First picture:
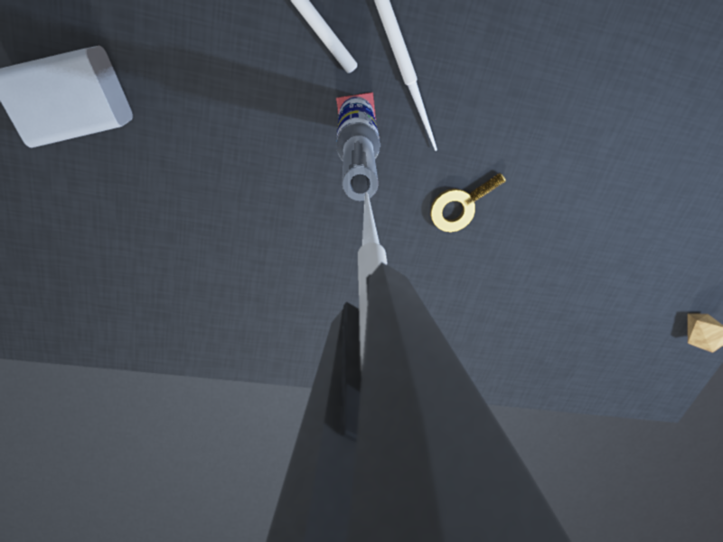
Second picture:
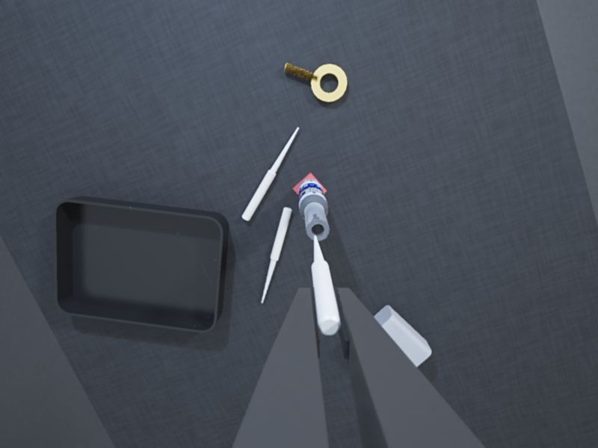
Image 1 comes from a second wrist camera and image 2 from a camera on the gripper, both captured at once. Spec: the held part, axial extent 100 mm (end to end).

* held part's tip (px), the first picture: (366, 193)
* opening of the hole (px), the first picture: (360, 184)
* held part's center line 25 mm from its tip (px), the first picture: (368, 221)
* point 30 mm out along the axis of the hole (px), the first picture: (361, 213)
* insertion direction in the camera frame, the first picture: [-0.01, -0.50, 0.87]
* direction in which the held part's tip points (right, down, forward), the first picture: [-0.01, -0.50, 0.87]
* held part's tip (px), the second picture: (315, 236)
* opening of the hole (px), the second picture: (317, 230)
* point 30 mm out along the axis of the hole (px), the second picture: (320, 246)
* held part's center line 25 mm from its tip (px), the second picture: (317, 251)
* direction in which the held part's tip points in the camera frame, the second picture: [0.00, -0.27, 0.96]
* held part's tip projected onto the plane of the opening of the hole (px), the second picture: (313, 229)
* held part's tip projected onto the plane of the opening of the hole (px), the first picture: (365, 180)

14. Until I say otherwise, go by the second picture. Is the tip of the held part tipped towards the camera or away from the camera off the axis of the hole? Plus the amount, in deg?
0.0 degrees

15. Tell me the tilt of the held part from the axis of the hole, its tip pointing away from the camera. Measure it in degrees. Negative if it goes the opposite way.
0.0

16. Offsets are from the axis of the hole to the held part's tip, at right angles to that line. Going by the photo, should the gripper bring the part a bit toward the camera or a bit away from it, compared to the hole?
A bit away from the camera, 1 mm.

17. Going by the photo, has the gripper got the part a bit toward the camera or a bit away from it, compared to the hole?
A bit toward the camera, 1 mm.

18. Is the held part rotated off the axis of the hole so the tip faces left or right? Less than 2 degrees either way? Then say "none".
none

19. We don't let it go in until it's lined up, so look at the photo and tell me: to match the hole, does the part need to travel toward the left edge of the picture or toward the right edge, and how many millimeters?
Toward the right edge, 2 mm

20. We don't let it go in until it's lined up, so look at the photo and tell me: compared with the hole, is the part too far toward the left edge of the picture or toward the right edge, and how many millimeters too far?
Toward the left edge, 2 mm

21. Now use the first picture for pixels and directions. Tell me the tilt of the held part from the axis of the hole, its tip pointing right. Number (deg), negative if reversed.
0.0
